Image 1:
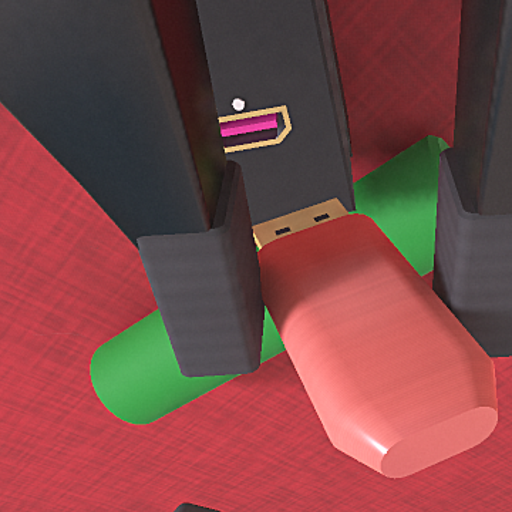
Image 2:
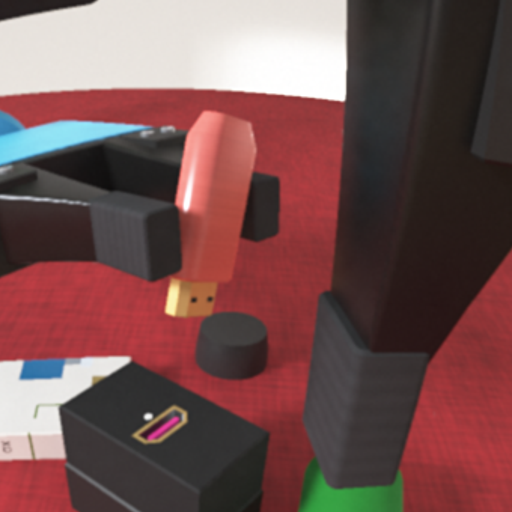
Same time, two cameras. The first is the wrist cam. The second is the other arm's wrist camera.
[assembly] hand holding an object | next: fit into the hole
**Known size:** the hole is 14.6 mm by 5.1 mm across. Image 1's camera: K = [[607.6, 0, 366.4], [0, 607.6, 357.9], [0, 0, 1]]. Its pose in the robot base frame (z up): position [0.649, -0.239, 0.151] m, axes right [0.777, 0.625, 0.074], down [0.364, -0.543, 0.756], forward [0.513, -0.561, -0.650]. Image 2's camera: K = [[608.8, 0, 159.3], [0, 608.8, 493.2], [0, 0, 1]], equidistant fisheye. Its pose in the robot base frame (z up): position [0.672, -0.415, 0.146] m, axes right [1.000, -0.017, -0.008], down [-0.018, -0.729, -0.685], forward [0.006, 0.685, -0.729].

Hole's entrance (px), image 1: (247, 131)
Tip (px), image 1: (296, 224)
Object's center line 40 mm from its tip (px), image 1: (407, 391)
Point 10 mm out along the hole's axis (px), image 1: (244, 160)
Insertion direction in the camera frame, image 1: [-0.07, -0.76, 0.65]
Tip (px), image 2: (191, 314)
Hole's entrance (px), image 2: (163, 425)
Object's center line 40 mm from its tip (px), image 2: (221, 150)
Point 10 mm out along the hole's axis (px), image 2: (163, 395)
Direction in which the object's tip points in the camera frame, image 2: [-0.16, 0.86, 0.49]
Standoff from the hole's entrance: 29.8 mm
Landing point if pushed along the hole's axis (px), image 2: (189, 410)
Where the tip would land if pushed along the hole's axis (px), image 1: (297, 126)

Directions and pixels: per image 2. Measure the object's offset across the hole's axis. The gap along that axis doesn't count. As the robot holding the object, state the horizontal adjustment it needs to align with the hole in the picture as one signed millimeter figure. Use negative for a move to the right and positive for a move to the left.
+6.7 mm

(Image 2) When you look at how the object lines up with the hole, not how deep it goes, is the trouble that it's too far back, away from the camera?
Yes

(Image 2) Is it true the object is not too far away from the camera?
No

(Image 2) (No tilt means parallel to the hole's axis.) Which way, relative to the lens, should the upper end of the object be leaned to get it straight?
Toward the lens

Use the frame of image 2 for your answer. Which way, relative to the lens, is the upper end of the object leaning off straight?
Away from the lens

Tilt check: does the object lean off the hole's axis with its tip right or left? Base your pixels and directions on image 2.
Left

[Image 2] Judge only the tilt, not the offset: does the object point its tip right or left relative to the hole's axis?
Left

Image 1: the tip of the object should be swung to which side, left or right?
right
